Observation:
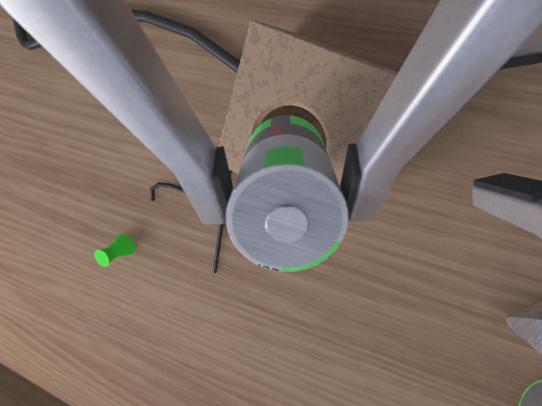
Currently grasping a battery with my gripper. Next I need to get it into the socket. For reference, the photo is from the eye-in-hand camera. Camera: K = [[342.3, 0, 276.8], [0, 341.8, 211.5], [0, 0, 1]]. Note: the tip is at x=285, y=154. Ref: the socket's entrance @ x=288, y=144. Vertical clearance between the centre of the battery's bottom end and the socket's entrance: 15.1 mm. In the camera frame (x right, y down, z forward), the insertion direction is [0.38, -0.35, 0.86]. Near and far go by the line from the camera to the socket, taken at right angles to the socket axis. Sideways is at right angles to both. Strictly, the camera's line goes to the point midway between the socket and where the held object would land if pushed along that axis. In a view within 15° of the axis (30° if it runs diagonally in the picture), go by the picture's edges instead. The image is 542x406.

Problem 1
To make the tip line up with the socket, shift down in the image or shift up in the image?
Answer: up

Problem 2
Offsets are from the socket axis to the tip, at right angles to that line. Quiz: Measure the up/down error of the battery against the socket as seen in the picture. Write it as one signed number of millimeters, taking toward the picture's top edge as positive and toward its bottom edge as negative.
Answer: -3.1 mm

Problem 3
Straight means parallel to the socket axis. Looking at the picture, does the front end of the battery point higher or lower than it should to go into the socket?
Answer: higher

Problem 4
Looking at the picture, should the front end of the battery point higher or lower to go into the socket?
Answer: lower

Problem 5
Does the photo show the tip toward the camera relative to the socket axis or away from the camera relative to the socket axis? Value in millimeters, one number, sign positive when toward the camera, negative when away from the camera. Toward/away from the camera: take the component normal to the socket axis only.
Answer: 3.4

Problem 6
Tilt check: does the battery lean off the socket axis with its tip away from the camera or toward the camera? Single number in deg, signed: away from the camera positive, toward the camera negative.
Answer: 16.1

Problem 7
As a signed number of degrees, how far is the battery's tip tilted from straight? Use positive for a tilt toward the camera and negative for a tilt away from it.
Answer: -16.1°

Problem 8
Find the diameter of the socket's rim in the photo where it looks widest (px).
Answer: 76

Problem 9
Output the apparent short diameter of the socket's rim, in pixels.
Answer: 69

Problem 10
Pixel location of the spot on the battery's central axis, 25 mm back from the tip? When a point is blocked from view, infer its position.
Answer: x=286, y=175

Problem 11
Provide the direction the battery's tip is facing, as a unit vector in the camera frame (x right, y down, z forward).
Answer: [0.02, -0.45, 0.89]

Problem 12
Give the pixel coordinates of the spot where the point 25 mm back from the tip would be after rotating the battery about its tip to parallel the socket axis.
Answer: x=261, y=168

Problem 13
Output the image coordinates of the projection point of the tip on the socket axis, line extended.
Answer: x=276, y=151

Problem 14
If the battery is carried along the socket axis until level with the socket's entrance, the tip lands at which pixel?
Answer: x=297, y=147
